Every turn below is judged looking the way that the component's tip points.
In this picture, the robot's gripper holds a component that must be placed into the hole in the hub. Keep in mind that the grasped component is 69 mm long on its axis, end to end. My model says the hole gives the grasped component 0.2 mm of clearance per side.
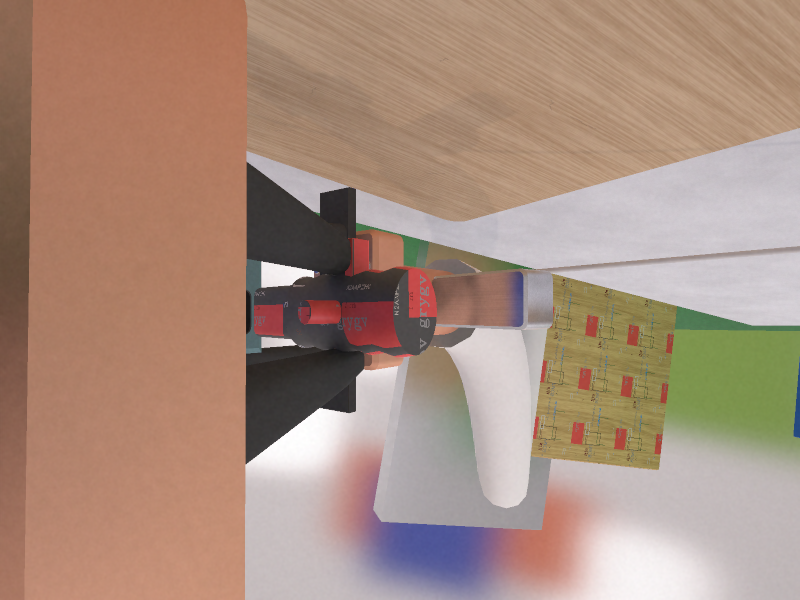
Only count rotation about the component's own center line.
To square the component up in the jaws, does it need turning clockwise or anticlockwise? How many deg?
0 deg
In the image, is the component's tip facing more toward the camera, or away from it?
Away
